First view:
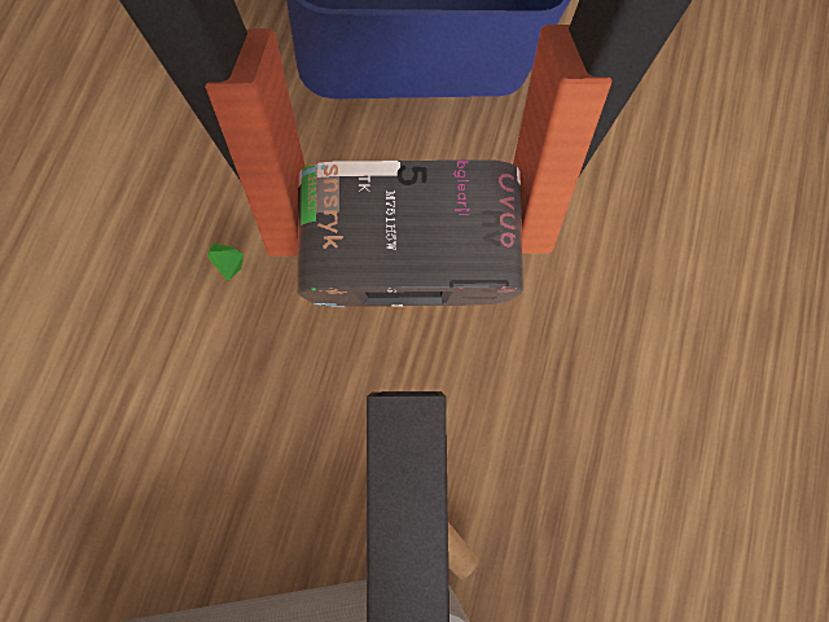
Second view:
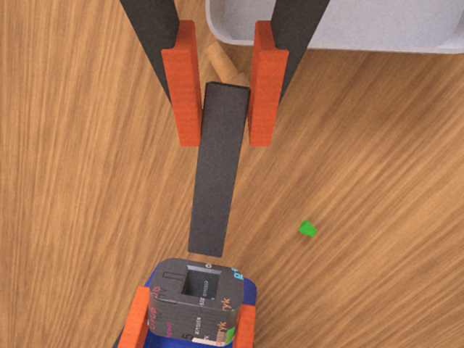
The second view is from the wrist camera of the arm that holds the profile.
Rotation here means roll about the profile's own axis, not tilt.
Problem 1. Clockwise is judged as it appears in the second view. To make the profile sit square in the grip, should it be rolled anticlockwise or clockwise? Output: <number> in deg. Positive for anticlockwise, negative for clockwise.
5.1
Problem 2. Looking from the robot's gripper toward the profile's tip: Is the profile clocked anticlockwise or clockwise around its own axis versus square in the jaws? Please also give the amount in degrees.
5.1 degrees clockwise
